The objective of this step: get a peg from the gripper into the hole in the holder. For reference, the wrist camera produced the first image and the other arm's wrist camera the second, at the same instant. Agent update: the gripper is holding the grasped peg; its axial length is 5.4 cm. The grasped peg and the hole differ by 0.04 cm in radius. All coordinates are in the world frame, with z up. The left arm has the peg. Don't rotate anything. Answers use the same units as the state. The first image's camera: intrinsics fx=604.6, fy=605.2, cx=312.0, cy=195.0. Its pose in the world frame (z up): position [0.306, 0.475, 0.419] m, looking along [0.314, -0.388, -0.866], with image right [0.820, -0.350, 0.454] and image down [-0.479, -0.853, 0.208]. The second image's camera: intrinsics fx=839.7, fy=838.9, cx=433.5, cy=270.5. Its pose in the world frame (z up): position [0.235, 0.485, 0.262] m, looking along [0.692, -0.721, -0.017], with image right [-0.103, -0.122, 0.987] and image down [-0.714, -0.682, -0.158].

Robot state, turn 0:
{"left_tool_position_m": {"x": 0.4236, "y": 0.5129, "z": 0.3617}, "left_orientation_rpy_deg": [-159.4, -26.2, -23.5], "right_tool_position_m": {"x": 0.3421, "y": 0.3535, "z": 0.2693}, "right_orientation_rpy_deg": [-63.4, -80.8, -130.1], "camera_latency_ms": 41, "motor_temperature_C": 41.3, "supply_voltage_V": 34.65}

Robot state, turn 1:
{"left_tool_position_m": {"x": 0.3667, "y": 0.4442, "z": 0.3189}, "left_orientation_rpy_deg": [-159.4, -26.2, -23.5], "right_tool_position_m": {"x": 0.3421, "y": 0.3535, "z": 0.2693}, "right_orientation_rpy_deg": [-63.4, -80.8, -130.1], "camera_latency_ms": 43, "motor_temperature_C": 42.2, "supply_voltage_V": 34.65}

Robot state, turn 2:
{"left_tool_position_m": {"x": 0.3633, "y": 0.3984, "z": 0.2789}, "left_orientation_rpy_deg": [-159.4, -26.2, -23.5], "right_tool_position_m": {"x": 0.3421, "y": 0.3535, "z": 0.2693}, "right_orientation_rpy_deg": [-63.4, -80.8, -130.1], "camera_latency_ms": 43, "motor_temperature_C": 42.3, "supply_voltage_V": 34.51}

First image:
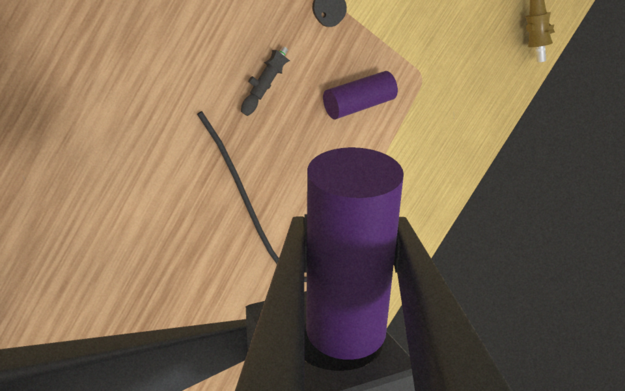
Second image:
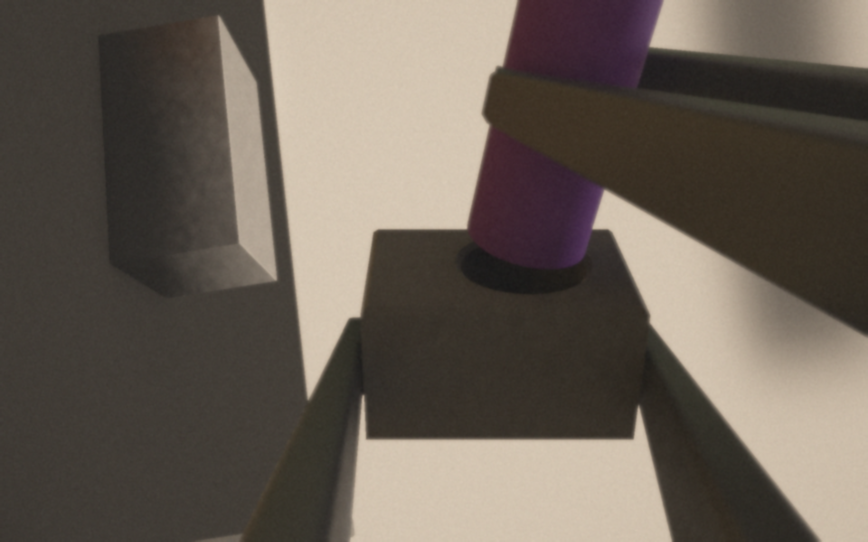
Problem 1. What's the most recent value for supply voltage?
34.51 V
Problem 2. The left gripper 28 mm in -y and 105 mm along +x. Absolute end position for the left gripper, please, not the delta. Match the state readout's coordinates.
{"x": 0.4683, "y": 0.3704, "z": 0.2789}
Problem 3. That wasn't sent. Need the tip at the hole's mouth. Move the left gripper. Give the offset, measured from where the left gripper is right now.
{"x": -0.0036, "y": -0.0031, "z": -0.0013}
